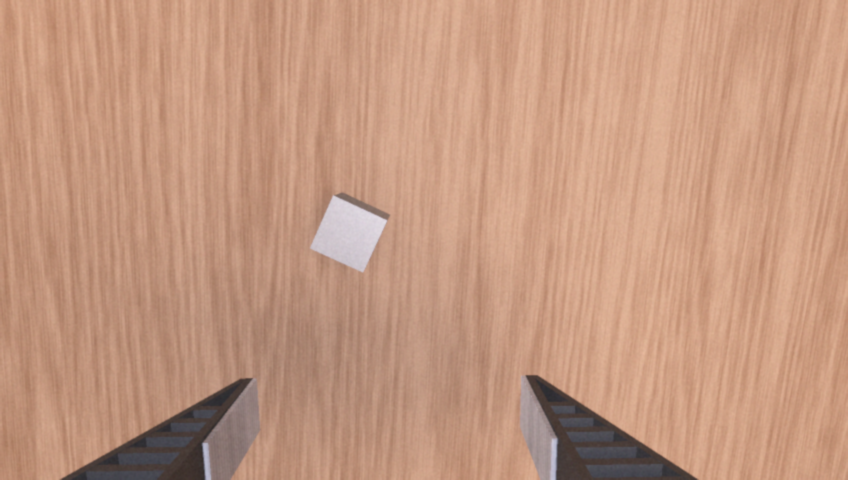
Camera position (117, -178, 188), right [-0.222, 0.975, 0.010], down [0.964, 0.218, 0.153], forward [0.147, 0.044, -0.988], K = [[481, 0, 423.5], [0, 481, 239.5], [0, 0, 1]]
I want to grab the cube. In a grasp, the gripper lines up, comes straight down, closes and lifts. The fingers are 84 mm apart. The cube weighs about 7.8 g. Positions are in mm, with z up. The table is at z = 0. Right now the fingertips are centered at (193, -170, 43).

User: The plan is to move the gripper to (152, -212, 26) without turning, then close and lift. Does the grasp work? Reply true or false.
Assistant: false

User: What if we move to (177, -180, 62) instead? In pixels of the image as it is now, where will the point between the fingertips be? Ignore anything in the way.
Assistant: (362, 375)

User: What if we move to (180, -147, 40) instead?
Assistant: (470, 375)

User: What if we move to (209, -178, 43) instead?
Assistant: (356, 443)

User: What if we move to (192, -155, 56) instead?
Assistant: (440, 431)
